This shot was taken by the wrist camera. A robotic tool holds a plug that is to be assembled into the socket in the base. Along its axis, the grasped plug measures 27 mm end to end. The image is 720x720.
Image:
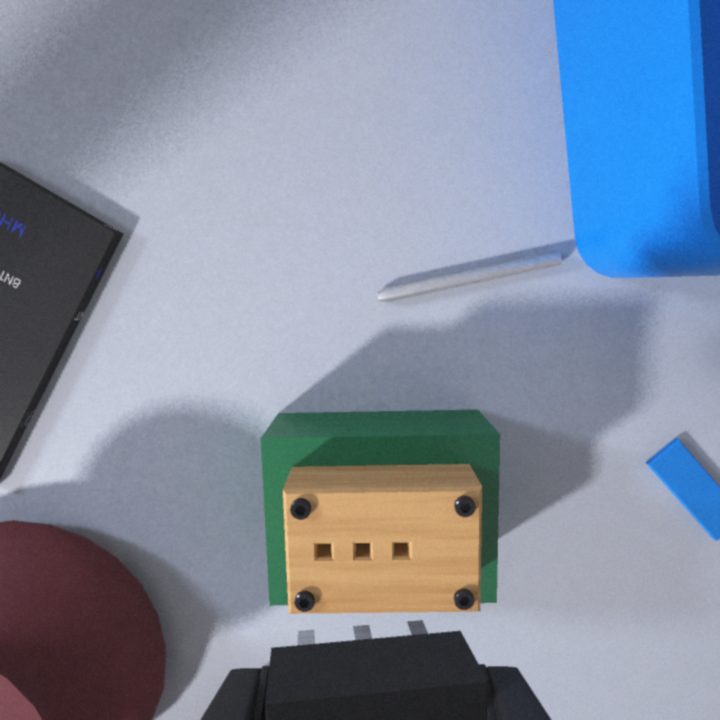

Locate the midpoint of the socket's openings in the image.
(362, 551)
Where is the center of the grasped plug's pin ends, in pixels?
(361, 633)
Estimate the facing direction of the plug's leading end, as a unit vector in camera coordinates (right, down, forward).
[-0.11, -0.03, 0.99]
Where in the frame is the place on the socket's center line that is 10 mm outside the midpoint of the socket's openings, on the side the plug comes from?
(362, 569)
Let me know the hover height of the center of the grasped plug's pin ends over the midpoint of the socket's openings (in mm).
43.5 mm
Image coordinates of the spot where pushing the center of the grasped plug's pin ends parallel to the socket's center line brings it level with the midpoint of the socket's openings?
(362, 535)
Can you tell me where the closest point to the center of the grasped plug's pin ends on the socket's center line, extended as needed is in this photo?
(361, 654)
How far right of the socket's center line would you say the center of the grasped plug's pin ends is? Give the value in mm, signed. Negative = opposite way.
-0.1
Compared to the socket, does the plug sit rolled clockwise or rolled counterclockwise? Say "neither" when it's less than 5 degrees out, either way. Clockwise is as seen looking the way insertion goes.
neither
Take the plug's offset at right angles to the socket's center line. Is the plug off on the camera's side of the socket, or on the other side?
the camera's side
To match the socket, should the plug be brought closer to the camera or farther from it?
Farther
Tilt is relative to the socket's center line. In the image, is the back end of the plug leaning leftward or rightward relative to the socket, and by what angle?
Rightward, 7°
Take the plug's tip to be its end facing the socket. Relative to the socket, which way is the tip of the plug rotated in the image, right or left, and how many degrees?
Left, 7 degrees
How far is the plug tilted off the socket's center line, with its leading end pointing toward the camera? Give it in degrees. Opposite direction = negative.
-7
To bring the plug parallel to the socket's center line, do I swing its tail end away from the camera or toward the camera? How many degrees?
Away, 7 degrees
